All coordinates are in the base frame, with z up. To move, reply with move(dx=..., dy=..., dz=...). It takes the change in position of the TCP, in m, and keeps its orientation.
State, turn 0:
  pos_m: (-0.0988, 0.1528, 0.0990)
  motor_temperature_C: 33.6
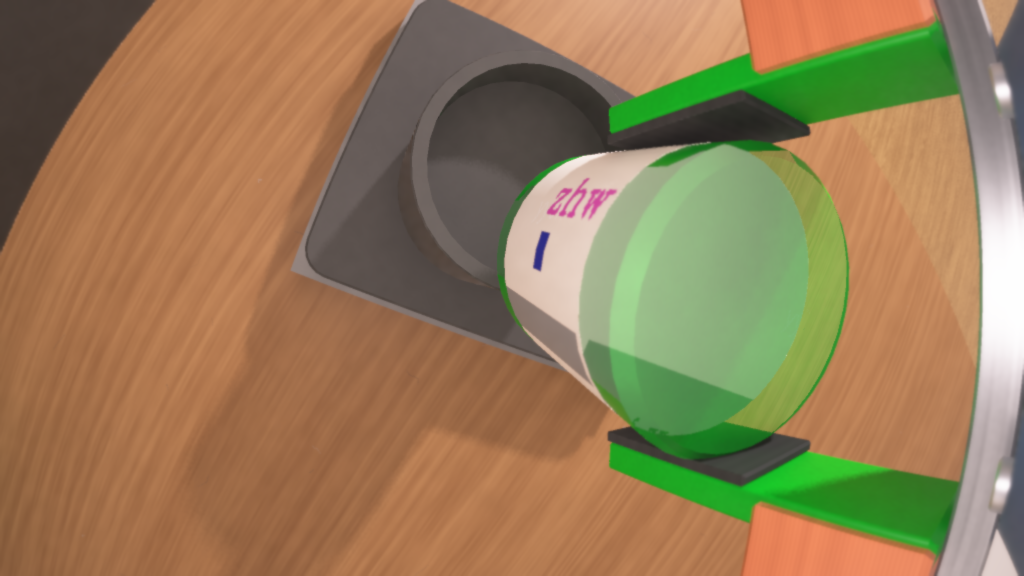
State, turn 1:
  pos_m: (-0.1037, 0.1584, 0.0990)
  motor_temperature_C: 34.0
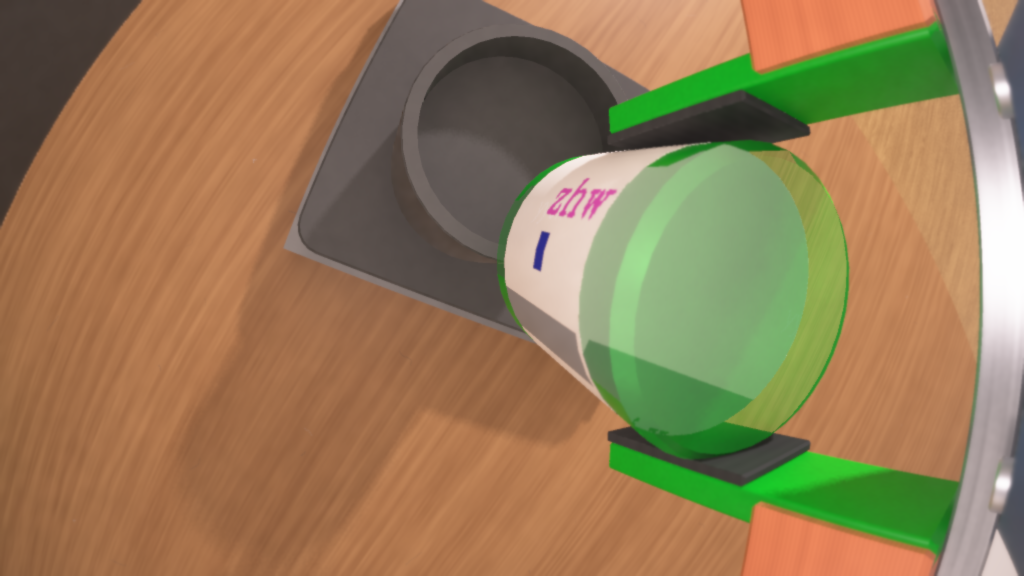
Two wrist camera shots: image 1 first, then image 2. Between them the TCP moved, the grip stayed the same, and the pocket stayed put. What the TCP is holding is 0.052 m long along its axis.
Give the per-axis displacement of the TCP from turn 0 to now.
(-0.0049, 0.0056, 0.0000)

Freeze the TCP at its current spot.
move(dx=0.0000, dy=0.0000, dz=0.0000)
